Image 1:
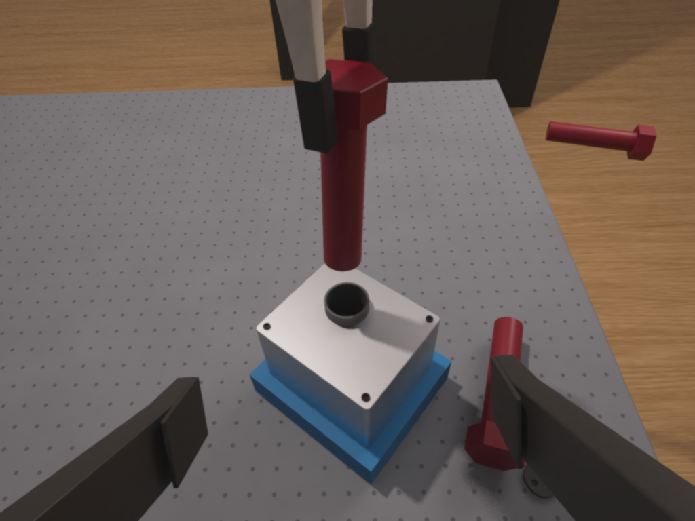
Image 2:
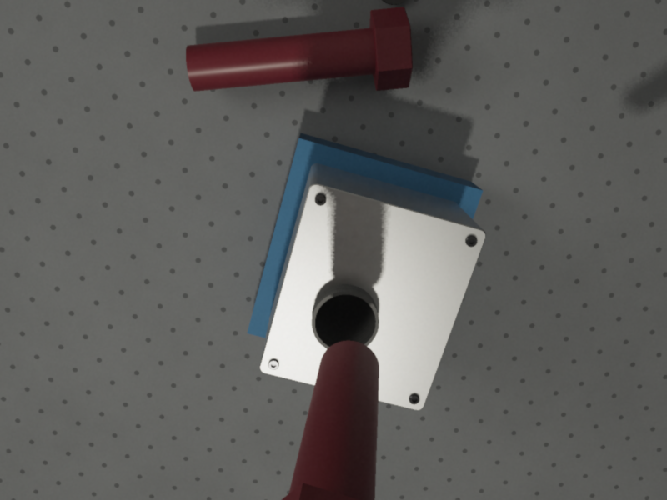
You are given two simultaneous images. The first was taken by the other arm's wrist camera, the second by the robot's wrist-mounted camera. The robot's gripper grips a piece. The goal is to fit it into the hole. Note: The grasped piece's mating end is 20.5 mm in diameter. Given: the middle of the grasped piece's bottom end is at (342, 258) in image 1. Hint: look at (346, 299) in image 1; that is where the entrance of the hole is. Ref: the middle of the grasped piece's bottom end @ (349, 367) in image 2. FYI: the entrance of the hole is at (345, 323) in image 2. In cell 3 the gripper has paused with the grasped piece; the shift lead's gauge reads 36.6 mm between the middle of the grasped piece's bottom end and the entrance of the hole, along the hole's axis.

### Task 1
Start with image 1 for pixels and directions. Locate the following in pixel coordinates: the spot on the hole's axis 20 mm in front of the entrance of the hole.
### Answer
(345, 278)
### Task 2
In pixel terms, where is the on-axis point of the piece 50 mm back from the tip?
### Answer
(343, 180)
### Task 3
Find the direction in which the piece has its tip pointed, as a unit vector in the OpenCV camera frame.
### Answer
[-0.01, 0.74, 0.67]
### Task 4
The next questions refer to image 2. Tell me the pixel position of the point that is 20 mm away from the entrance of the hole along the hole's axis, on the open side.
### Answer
(347, 344)
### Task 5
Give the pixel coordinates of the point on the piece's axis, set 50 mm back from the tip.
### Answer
(337, 455)
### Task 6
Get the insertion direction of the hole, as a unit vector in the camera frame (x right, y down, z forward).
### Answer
[-0.02, -0.29, 0.96]
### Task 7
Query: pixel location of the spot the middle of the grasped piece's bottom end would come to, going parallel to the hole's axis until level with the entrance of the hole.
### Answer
(345, 325)
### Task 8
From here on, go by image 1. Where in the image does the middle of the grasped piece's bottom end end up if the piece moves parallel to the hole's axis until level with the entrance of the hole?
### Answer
(345, 299)
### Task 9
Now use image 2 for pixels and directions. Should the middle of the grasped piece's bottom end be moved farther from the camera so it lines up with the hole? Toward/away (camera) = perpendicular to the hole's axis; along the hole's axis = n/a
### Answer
No
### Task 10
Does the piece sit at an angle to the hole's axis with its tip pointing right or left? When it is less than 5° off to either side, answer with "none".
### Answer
Right
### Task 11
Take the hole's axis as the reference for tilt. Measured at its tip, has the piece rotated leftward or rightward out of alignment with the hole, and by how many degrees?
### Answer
Rightward, 6°
